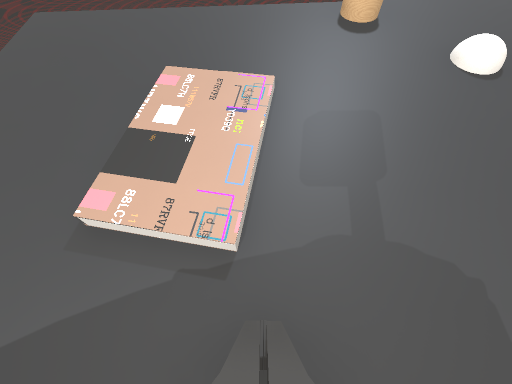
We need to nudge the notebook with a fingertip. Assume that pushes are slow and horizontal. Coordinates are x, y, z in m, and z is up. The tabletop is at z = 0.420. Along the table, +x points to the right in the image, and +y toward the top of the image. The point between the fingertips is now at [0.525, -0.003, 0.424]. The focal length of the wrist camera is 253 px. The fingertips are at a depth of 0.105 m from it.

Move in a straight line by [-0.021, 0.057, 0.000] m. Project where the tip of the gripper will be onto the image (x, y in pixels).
[223, 205]

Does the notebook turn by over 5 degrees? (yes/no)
no

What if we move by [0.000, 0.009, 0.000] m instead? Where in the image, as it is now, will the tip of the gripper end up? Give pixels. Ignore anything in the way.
[262, 301]
